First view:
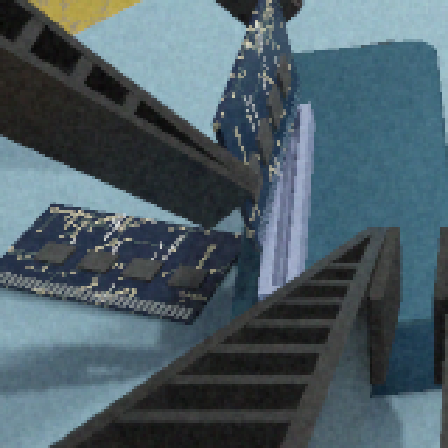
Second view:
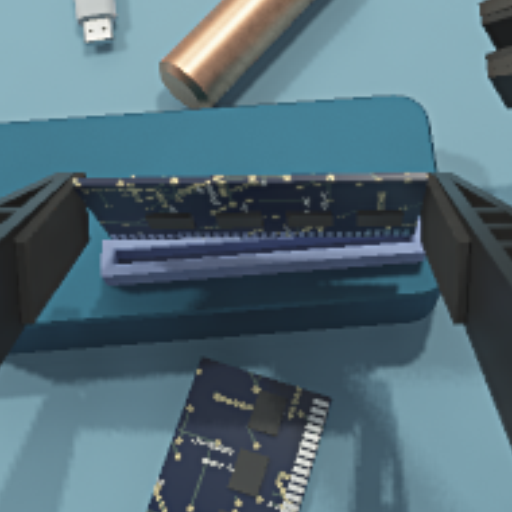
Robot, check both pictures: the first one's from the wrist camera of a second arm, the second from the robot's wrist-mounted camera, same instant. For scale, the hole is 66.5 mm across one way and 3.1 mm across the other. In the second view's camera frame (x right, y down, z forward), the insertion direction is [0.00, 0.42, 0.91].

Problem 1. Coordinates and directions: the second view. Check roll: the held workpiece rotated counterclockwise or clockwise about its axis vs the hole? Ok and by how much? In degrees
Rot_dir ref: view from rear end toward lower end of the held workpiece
5° clockwise
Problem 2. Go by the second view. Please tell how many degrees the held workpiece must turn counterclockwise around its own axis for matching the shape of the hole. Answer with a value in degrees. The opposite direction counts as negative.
5
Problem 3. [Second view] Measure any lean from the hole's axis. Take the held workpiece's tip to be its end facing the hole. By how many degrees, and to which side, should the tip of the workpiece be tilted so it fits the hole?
3° to the left
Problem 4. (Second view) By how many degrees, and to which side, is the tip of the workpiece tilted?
3° to the right
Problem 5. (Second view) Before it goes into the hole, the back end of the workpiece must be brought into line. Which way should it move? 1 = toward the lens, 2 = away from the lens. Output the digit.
2
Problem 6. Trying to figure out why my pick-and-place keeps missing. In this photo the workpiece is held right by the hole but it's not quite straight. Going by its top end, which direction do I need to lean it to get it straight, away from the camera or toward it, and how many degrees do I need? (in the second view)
Away from the camera, 2°
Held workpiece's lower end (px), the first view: (280, 163)
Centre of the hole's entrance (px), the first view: (286, 187)
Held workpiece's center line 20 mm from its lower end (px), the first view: (260, 91)
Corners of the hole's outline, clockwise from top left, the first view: (288, 110), (300, 109), (284, 283), (270, 284)
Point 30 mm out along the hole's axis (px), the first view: (260, 84)
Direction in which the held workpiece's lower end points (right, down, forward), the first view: [0.12, 0.78, 0.62]
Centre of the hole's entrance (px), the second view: (264, 245)
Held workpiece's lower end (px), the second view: (262, 234)
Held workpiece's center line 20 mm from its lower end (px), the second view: (254, 203)
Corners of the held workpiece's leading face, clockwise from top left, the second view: (118, 233), (408, 229), (409, 236), (117, 240)
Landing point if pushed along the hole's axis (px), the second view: (263, 246)
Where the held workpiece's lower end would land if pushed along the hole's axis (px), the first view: (286, 187)
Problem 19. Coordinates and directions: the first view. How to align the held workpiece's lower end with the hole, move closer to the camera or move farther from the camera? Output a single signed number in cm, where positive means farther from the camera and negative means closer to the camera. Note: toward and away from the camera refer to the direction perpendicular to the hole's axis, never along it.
-0.01
